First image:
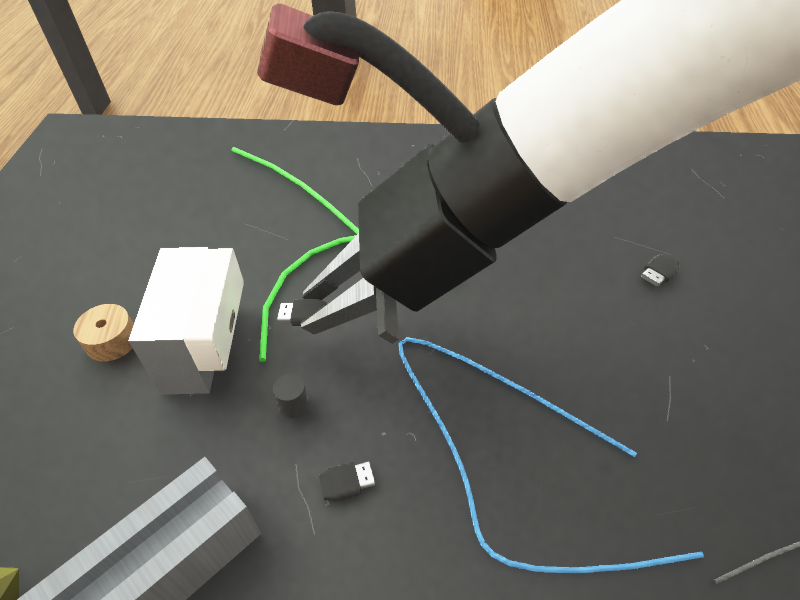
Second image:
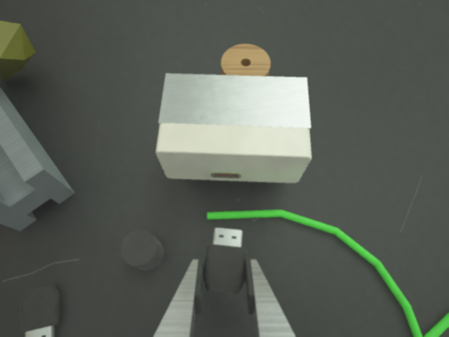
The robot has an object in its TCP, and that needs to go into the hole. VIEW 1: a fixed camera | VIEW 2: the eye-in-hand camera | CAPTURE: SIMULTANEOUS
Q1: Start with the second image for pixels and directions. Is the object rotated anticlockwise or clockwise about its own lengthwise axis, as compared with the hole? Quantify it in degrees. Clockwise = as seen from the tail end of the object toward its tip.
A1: 0°
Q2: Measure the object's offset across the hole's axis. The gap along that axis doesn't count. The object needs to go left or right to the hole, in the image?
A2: Left
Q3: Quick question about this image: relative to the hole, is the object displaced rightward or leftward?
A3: It's displaced rightward.
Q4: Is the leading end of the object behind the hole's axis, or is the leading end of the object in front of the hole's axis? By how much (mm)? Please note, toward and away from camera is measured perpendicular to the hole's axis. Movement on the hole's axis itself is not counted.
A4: in front, 4.0 mm
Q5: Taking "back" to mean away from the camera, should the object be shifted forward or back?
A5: back
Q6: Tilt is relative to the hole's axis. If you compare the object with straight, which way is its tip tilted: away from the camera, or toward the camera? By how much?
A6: Away from the camera, 3 degrees
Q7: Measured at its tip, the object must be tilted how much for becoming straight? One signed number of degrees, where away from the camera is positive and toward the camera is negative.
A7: -3°
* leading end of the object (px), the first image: (279, 312)
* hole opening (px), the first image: (232, 320)
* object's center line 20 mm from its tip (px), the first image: (309, 312)
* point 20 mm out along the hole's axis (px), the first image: (262, 319)
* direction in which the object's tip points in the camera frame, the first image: [-1.00, 0.02, 0.07]
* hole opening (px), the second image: (225, 175)
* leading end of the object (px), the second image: (228, 229)
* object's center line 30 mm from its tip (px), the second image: (222, 291)
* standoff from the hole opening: 31.9 mm
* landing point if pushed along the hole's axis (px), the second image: (230, 172)
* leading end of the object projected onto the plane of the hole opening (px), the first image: (231, 314)
